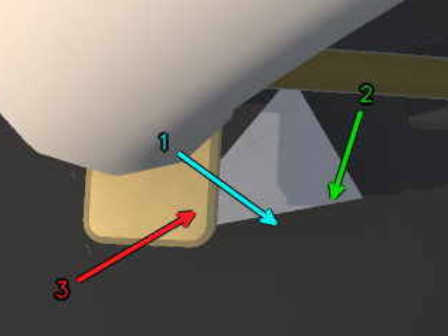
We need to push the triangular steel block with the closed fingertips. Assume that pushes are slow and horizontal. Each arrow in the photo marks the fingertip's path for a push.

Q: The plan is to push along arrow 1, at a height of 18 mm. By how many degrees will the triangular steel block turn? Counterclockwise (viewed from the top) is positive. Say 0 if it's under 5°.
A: 58
